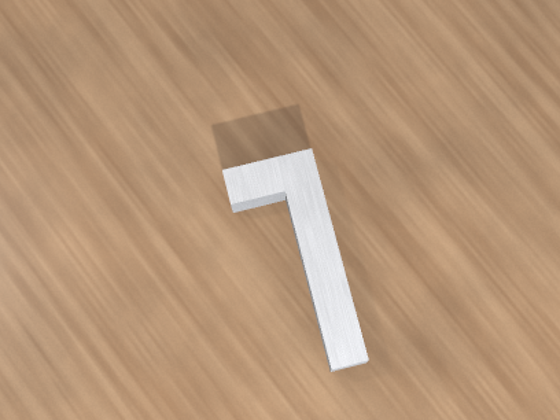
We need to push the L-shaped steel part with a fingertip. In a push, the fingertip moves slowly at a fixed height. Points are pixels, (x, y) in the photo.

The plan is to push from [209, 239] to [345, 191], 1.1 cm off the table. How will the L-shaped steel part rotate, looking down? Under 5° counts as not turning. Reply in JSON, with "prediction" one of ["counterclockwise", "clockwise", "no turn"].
{"prediction": "clockwise"}
